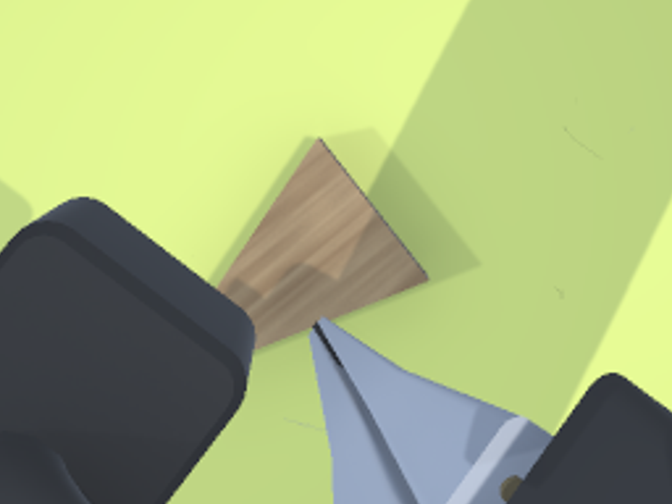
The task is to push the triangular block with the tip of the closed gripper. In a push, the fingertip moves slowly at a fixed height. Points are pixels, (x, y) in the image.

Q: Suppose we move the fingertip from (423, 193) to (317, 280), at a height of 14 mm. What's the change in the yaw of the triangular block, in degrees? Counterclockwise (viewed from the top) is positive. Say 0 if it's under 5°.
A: -11
